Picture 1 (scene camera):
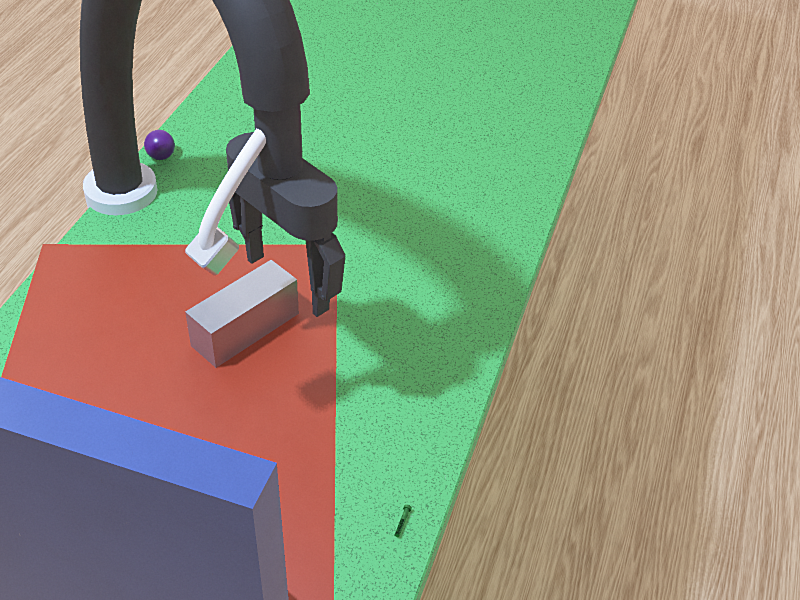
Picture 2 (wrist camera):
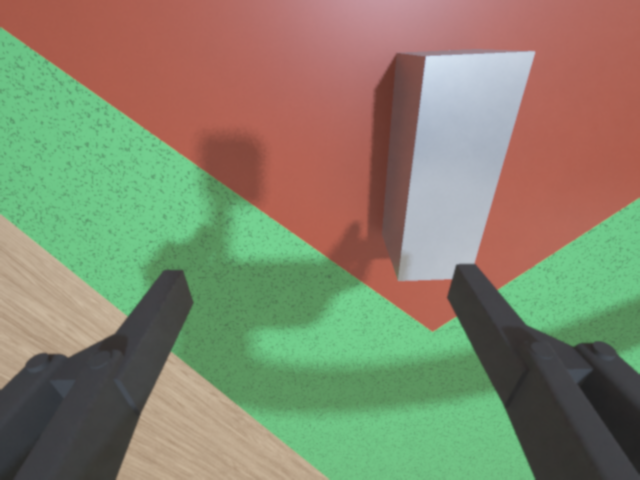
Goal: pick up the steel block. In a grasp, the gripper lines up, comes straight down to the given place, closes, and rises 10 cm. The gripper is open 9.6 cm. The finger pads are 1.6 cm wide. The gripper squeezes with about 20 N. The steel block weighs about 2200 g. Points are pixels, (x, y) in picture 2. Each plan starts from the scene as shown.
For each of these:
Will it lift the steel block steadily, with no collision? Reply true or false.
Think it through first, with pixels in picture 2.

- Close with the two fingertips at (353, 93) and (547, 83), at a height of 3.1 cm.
Way in: clear.
The fingers overlap it by 2.3 cm from their tips.
Width at the pads: 4.4 cm
Once gripped, the pads press on it head-on.
Weight: about 2200 g
Center of mass: (435, 171), 4.4 cm horizontally from the middle of where it's gripped
That's more twist than the pads can resist.
Answer: false

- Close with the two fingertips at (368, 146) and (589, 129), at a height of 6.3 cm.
Way in: clear.
Between the pads: nothing. They close 0.8 cm short of it.
Answer: false
